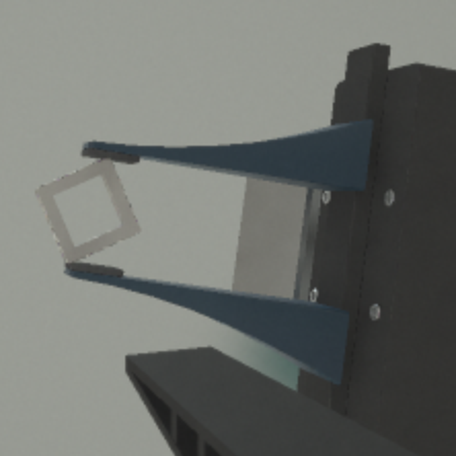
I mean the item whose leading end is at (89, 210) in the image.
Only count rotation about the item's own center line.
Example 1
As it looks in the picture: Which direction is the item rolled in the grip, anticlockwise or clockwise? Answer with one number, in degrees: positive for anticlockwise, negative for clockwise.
32.0

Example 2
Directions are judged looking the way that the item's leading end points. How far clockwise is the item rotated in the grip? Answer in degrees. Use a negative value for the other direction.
32.0

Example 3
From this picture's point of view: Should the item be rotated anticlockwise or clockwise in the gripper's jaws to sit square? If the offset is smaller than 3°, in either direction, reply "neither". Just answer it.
Clockwise

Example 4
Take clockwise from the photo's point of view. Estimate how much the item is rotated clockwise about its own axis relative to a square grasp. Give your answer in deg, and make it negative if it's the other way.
-32.0

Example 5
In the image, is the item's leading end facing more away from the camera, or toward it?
Toward
